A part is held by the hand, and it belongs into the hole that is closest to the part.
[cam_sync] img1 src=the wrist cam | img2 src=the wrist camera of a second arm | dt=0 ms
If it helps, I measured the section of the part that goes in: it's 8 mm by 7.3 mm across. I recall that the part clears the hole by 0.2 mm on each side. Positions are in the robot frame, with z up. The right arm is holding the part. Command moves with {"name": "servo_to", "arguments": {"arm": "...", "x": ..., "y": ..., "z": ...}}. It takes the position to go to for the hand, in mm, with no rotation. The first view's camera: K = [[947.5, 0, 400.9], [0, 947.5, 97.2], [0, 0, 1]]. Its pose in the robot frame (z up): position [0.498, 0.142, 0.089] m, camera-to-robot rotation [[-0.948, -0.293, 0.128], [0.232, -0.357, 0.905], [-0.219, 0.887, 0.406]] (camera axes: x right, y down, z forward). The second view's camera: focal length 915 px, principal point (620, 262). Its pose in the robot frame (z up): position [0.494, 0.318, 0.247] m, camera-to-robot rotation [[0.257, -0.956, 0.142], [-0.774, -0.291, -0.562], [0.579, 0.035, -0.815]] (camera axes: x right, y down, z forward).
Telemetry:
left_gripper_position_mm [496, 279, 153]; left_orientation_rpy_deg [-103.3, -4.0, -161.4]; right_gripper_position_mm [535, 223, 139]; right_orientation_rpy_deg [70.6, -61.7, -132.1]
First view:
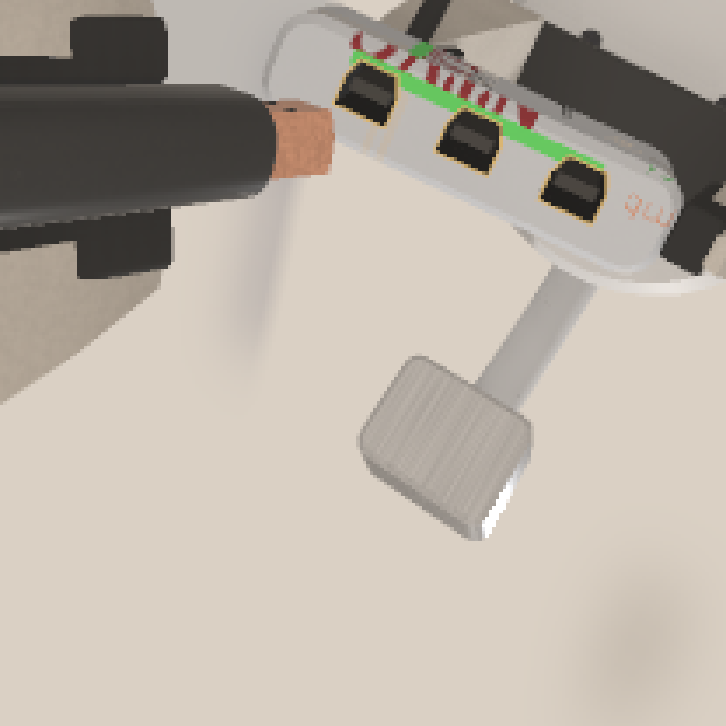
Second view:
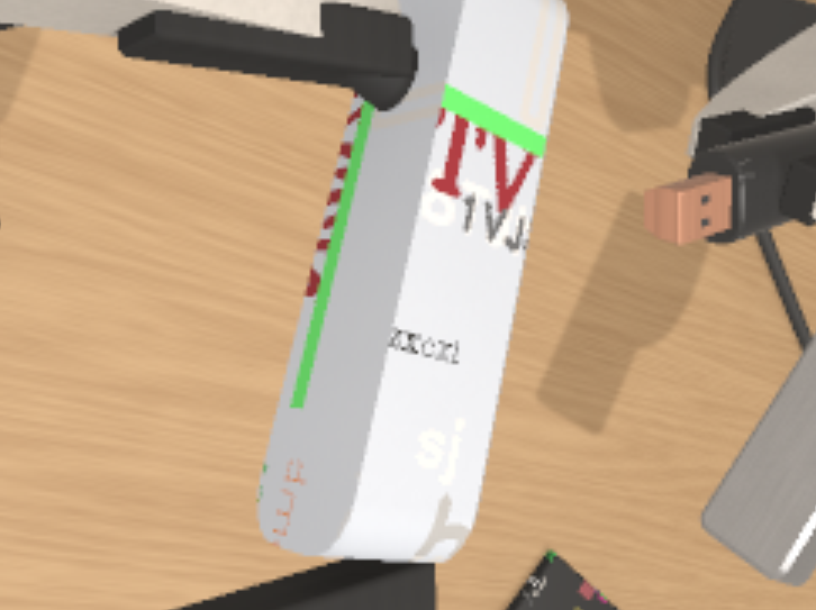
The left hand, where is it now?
[496, 279, 153]

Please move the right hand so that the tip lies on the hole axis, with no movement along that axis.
{"name": "servo_to", "arguments": {"arm": "right", "x": 535, "y": 223, "z": 139}}

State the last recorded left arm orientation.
[-103.3, -4.0, -161.4]
